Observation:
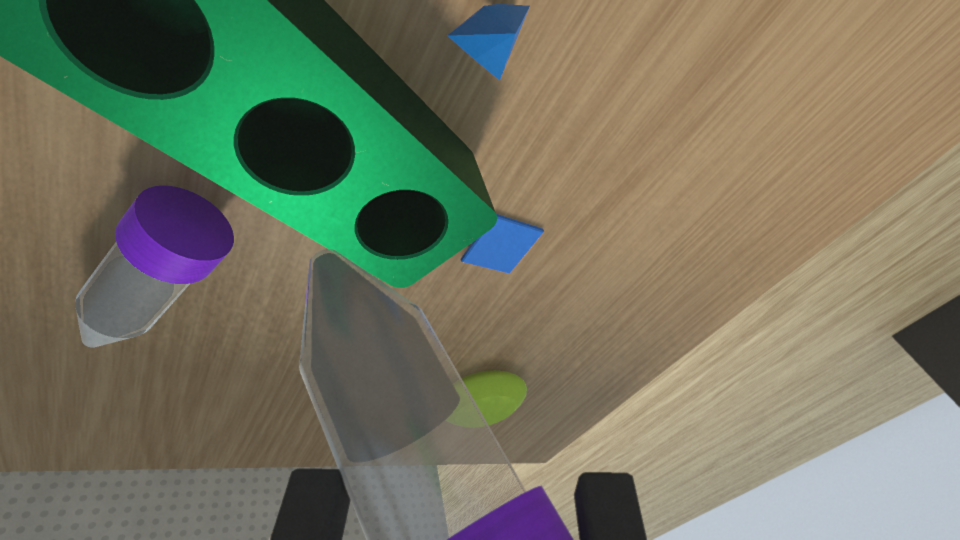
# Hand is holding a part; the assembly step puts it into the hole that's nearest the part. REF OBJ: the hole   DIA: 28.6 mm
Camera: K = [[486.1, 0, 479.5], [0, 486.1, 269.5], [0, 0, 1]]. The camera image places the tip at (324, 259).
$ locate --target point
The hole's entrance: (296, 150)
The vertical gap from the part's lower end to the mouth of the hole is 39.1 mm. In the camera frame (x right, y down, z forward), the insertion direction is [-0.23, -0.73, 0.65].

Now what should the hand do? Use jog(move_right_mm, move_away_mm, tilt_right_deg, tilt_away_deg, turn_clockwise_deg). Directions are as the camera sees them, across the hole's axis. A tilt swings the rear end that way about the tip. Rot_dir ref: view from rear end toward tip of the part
jog(-6.4, -1.6, -19, -4, 0)
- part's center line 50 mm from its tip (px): (425, 466)
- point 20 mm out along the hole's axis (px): (295, 197)
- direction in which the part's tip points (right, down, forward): [-0.50, -0.73, 0.46]
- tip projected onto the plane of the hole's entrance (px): (321, 157)
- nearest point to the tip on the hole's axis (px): (293, 253)
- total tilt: 19°
